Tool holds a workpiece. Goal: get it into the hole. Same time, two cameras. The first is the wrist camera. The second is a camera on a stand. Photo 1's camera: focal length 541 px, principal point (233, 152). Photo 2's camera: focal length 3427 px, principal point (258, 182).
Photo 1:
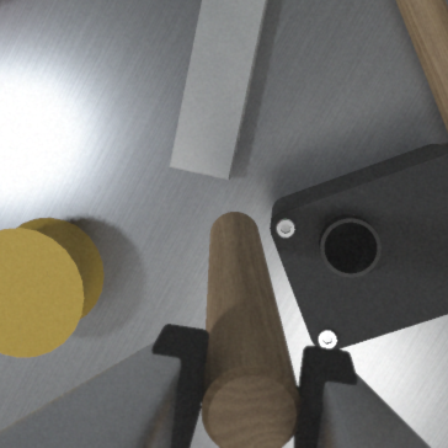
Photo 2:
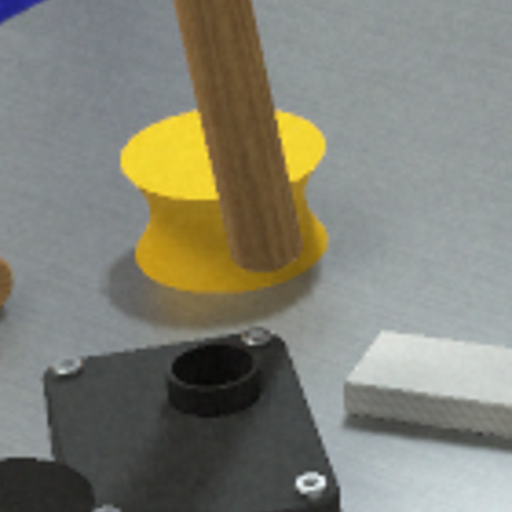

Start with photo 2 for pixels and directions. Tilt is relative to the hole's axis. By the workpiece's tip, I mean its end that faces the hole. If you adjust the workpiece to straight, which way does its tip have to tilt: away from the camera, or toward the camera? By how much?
Toward the camera, 6 degrees

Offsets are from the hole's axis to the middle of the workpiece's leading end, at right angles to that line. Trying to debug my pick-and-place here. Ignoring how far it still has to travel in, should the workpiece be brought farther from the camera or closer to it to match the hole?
Closer
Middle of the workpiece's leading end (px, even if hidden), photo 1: (234, 234)
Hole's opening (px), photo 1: (350, 248)
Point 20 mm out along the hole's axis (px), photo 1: (359, 265)
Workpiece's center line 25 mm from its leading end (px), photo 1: (237, 262)
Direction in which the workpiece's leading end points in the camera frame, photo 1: [-0.03, -0.15, 0.99]
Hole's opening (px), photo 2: (212, 365)
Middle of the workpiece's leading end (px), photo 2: (268, 254)
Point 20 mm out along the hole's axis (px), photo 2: (203, 279)
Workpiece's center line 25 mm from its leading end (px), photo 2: (246, 155)
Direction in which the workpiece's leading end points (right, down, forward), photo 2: [0.18, 0.82, 0.54]
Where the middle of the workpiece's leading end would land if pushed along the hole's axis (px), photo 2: (270, 277)
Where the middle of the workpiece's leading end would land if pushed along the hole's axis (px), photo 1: (236, 230)
